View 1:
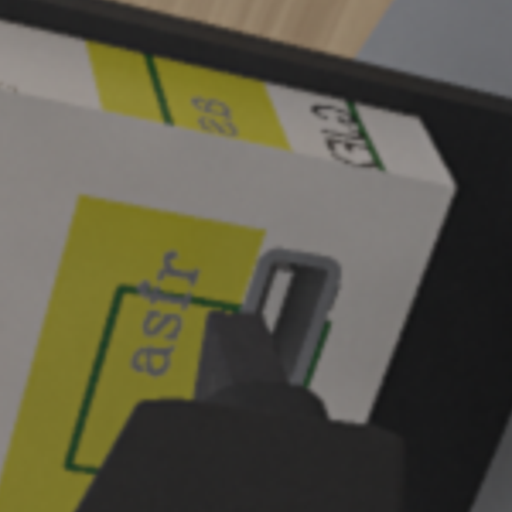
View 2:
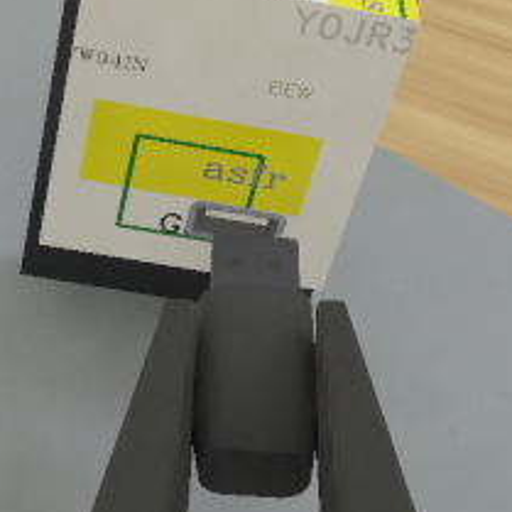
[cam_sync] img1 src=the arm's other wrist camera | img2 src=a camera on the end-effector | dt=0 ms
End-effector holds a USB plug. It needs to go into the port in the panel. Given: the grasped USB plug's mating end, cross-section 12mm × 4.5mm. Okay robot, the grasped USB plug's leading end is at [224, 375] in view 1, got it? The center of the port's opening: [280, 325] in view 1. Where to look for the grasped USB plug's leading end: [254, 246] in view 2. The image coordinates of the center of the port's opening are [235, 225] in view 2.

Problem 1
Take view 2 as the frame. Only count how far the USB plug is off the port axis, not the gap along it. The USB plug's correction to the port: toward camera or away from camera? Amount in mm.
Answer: Away from camera, 6.8 mm.
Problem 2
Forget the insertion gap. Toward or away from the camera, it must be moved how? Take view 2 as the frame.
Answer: Away from the camera
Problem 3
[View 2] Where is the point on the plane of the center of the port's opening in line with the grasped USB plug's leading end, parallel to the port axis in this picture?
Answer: [254, 191]
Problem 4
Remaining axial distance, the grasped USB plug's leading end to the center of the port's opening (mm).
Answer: 11.6 mm
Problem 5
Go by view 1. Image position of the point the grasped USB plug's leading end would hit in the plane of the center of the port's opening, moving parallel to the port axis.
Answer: [202, 299]
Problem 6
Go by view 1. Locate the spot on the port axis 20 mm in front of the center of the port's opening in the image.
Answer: [327, 461]
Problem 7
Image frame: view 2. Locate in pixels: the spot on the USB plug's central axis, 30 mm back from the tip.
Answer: [254, 417]
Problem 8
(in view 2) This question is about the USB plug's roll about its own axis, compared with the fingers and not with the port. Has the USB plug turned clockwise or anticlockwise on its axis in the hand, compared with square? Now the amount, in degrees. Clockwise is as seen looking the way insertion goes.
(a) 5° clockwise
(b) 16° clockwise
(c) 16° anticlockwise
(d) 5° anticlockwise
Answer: a
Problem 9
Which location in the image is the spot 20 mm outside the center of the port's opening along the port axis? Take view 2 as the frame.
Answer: [233, 323]
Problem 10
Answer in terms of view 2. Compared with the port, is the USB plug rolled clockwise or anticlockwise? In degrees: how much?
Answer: Anticlockwise, 7°
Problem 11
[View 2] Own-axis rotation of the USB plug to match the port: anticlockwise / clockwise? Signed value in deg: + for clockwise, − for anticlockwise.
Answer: 7
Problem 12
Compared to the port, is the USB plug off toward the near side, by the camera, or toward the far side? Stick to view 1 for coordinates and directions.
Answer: Toward the near side, 4.8 mm.
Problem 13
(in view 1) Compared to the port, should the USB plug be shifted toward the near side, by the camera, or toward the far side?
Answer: Toward the far side, 4.8 mm.
